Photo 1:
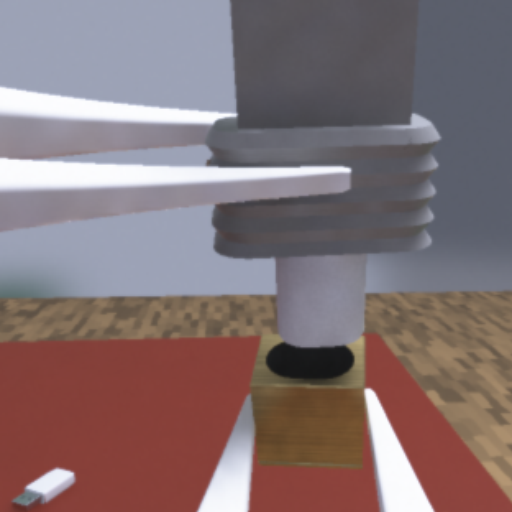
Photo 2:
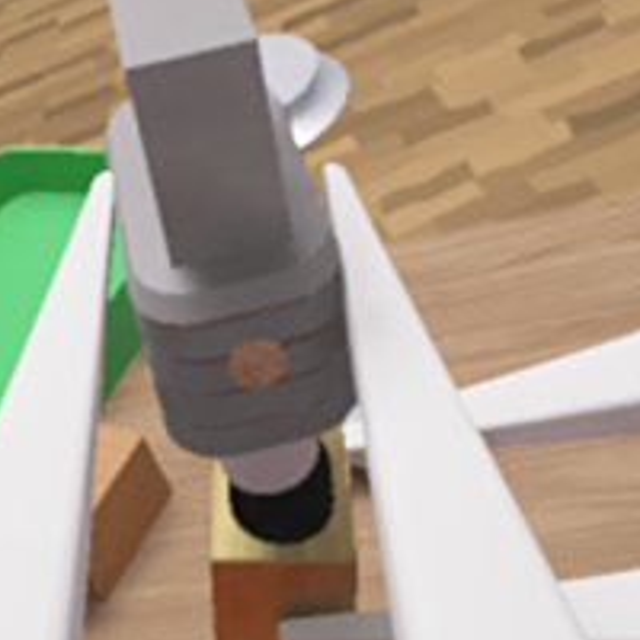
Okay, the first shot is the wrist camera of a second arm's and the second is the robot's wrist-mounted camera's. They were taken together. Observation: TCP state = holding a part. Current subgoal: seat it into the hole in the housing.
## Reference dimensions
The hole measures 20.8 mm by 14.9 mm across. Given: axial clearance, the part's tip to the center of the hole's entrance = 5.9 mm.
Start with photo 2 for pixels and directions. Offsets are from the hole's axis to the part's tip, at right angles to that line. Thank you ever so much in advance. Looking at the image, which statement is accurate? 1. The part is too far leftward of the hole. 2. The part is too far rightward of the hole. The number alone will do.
1

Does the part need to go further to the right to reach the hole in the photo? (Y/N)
Y

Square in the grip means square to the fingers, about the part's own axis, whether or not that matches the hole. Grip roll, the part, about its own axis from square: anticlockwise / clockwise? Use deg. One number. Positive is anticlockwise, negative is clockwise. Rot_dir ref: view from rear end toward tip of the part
9

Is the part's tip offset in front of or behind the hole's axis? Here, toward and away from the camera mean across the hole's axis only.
behind

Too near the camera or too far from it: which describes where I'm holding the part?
Too far from it.

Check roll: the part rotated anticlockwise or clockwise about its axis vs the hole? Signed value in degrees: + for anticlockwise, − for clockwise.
10

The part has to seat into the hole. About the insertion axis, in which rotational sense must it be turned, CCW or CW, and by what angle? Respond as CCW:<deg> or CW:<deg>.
CW:10

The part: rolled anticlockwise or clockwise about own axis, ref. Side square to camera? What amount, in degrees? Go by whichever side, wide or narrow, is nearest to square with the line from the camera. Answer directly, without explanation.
anticlockwise, 2°
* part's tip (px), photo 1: [320, 332]
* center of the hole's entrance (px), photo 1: [310, 358]
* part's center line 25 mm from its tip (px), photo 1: [320, 227]
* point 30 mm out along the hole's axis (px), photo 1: [305, 242]
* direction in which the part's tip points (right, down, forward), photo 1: [0.01, 0.89, 0.45]
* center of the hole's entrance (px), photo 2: [280, 480]
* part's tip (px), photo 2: [264, 437]
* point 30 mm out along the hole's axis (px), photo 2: [279, 322]
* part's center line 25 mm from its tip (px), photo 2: [236, 303]
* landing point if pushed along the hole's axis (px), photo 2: [264, 465]
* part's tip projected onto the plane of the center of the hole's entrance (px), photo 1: [321, 353]

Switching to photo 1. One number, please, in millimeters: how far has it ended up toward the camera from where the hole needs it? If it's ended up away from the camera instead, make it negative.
-2 mm

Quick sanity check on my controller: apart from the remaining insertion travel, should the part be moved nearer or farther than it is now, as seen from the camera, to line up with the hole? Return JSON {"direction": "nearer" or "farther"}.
{"direction": "nearer"}
